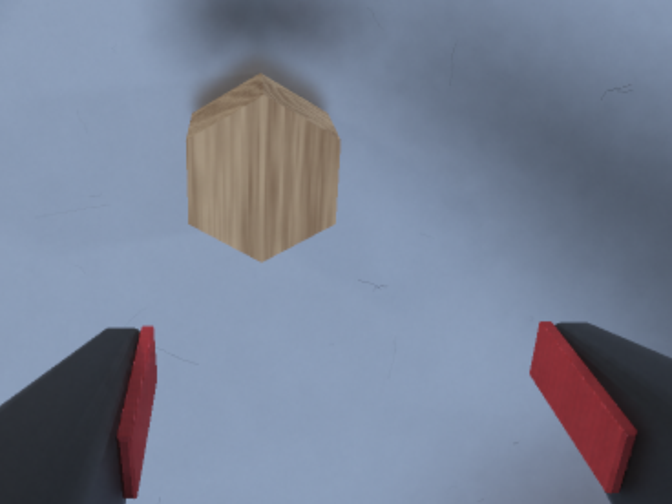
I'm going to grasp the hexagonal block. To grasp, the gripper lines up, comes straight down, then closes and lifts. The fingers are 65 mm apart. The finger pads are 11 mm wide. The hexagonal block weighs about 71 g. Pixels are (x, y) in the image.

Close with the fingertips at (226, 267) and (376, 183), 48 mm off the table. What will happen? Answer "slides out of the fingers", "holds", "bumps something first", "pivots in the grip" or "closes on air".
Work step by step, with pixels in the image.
Way in: clear.
Between the pads: nothing. They close 5 mm short of it.
Answer: closes on air
